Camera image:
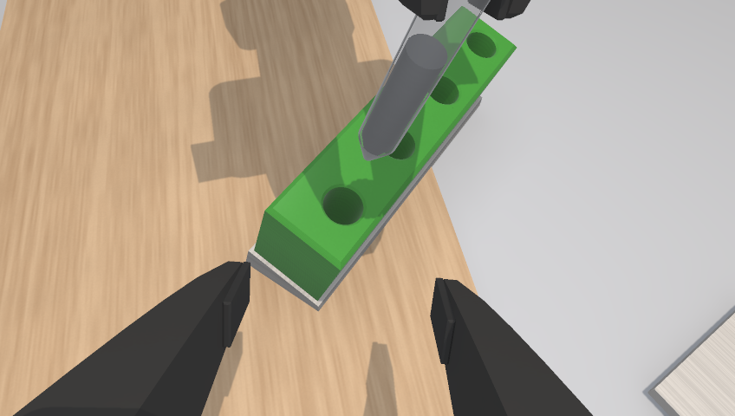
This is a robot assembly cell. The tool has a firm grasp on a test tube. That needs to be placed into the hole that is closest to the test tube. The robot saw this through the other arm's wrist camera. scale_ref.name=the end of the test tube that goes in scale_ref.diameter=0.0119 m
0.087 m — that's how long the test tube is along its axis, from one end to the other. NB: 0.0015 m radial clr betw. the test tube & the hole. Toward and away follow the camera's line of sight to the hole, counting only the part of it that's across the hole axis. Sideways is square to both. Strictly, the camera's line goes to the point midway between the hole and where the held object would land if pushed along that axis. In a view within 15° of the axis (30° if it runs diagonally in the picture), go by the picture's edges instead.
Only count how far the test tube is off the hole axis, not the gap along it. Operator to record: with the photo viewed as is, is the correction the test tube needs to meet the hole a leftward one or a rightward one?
Rightward
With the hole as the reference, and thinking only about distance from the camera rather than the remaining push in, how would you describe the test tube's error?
Further from the camera than the target
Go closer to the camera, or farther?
Closer.
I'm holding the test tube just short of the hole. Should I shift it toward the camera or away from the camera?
I should shift it toward the camera.
